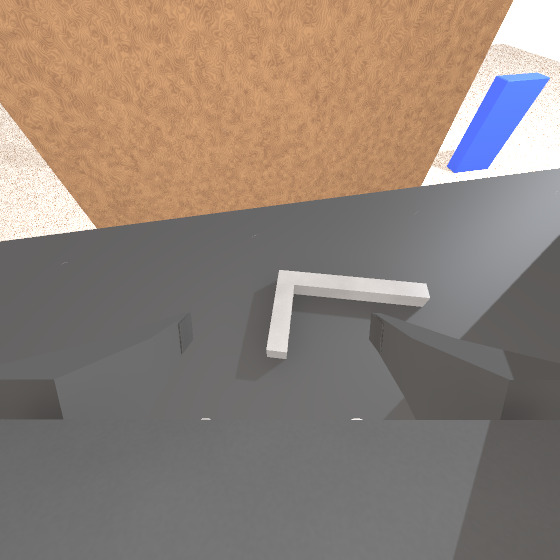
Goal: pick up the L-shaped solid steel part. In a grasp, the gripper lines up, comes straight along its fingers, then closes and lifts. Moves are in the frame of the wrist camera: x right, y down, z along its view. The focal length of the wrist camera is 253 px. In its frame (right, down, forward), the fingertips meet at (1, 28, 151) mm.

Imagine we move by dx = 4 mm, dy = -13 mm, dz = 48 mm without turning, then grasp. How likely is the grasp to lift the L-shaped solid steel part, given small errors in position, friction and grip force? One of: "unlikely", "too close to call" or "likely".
too close to call
